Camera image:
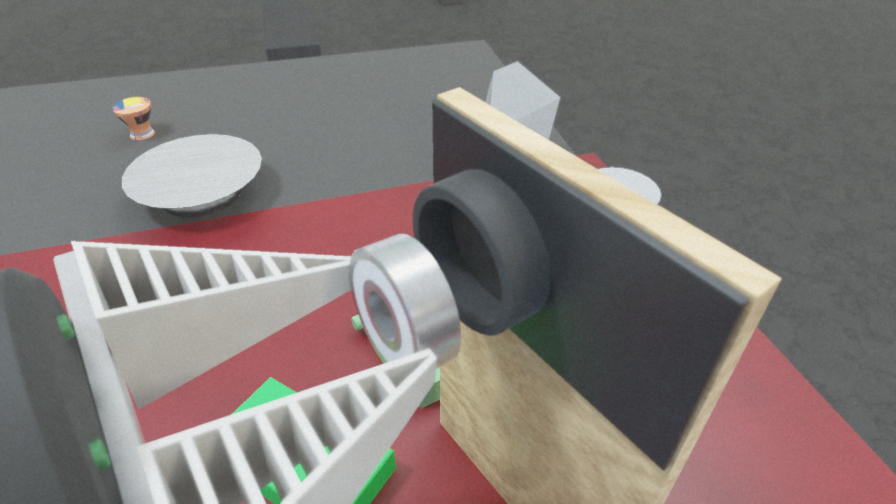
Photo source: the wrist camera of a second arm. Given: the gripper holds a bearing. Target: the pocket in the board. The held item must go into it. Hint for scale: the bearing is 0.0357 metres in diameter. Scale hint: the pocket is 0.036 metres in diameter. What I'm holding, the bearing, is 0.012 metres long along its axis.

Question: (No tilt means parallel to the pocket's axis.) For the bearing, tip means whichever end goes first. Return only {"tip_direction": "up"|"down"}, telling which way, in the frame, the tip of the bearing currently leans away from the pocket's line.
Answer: {"tip_direction": "down"}
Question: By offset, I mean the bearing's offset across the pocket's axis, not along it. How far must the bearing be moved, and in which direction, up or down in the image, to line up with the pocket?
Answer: 4.0 mm up
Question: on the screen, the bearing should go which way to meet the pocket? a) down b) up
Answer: b
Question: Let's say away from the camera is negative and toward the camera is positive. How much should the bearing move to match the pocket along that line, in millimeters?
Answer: +4.6 mm
